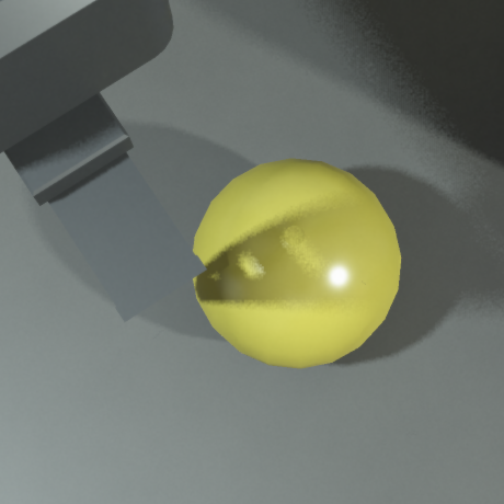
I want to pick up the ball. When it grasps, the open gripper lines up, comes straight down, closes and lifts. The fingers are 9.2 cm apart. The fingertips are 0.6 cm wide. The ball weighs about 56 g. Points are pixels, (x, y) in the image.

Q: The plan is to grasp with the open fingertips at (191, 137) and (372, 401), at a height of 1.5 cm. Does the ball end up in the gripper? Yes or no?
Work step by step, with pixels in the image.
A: Way in: clear.
The fingers overlap it by 4.1 cm from their tips.
Width at the pads: 5.6 cm
Once gripped, the pads press on it head-on.
Weight: about 56 g
Center of mass: (296, 263), 0.3 cm horizontally from the middle of where it's gripped
The pads can hold that.
Answer: Yes
